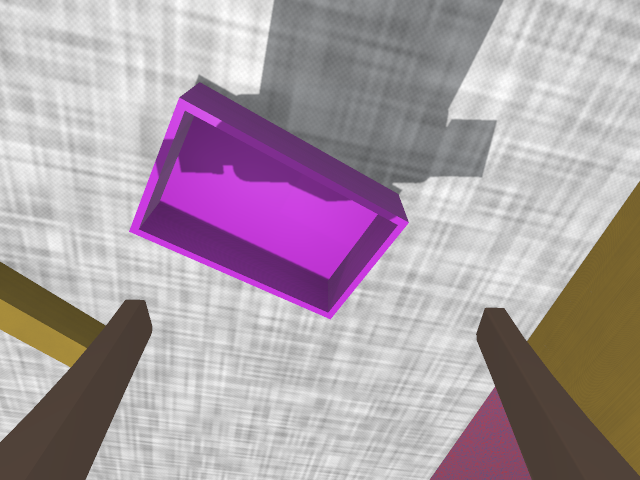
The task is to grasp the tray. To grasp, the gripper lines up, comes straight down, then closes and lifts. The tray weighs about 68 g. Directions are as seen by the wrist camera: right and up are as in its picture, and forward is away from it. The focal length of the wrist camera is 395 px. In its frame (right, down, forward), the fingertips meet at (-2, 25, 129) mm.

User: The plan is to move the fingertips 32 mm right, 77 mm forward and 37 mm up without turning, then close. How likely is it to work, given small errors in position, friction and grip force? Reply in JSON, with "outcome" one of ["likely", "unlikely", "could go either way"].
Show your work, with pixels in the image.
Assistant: Open fingertips: (273, 215) and (481, 220)
Their height above the table: 29 mm
Way in: clear.
The fingers overlap it by 5 mm from their tips.
Width at the pads: 20 mm
Once gripped, the pads press on it about 20° from head-on.
Weight: about 68 g
Center of mass: (272, 207), 65 mm horizontally from the middle of where it's gripped
The pads can hold that.
Answer: {"outcome": "likely"}

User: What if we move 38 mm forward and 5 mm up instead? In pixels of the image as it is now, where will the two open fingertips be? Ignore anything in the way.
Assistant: (188, 285) and (443, 291)

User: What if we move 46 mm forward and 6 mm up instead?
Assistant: (194, 281) and (438, 286)

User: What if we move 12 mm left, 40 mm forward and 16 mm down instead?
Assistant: (161, 334) and (413, 340)

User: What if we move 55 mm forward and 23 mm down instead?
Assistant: (200, 340) and (432, 345)
